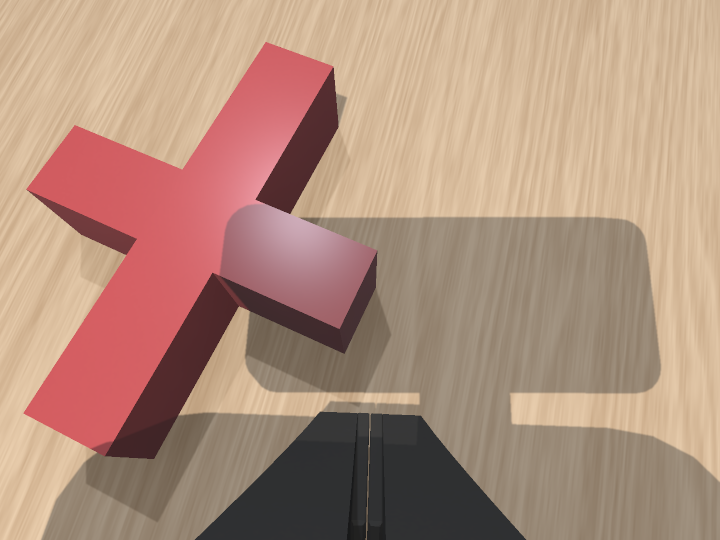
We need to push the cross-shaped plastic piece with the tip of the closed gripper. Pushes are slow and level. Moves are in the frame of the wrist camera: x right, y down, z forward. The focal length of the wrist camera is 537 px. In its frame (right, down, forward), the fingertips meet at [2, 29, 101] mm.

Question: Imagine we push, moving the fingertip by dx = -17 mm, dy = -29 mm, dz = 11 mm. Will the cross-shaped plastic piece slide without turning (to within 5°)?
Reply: No.

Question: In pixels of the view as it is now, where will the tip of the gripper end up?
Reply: [287, 273]

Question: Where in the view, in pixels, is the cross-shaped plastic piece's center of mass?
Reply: [212, 241]

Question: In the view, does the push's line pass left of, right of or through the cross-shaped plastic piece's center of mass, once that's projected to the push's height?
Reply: Right of it

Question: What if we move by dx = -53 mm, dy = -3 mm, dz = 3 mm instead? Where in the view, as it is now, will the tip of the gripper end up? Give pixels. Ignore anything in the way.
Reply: [95, 407]
